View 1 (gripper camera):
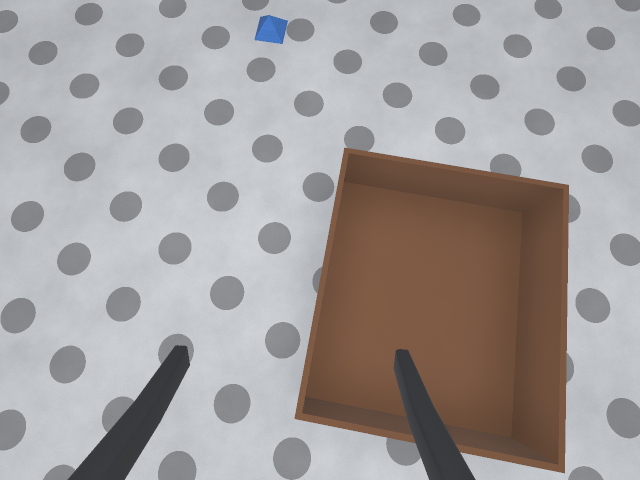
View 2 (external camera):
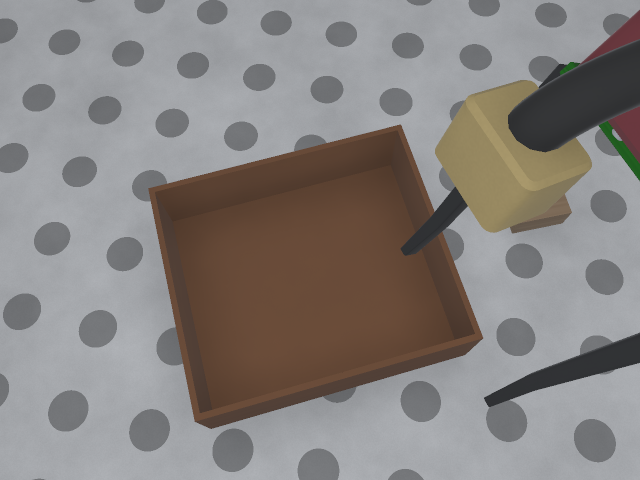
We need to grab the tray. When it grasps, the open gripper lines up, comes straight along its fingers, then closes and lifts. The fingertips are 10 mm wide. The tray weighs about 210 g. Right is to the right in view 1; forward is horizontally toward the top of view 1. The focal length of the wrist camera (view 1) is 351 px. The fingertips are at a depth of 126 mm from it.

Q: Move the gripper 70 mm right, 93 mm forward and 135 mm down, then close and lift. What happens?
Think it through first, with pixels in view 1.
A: Open fingertips: (349, 219) and (441, 220)
Their height above the table: 22 mm
Way in: clear.
Between the pads: nothing. They close 20 mm short of it.
Answer: The fingers miss it, and close on air.
